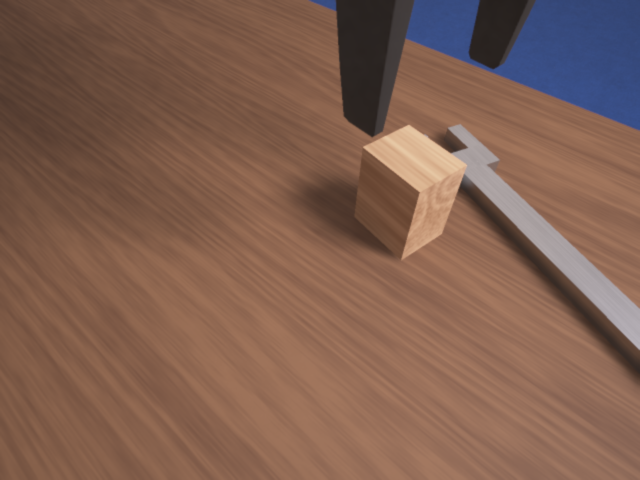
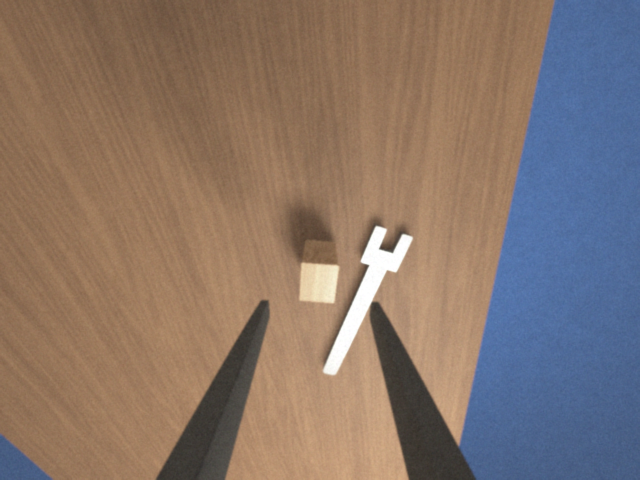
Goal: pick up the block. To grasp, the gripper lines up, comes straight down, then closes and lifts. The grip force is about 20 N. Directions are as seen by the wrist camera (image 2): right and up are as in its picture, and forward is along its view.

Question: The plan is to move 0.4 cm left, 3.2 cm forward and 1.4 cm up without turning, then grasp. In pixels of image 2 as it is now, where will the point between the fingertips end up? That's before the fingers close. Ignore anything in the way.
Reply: (314, 276)

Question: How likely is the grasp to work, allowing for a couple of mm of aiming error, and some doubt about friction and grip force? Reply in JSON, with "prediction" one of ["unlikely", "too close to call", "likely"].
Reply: {"prediction": "likely"}
